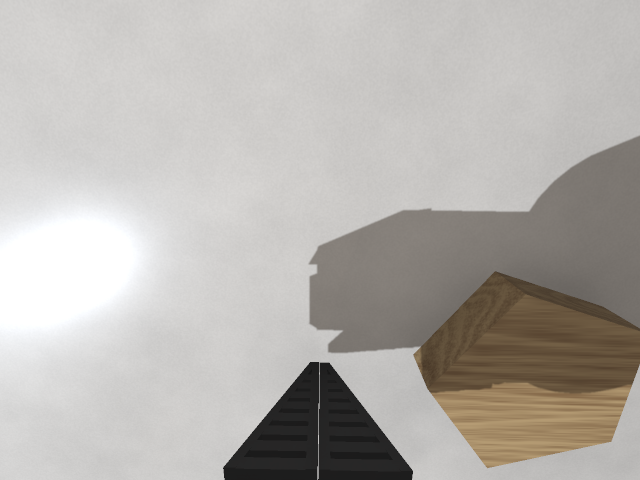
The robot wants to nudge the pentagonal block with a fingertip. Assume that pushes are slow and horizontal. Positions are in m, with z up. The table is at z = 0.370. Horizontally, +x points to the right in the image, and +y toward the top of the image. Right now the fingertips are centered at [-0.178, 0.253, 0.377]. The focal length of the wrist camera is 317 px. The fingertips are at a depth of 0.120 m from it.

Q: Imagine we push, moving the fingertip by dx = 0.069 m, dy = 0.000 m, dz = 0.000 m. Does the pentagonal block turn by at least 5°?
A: No

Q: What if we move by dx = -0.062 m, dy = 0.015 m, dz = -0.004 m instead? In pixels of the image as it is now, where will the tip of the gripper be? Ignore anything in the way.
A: [157, 325]
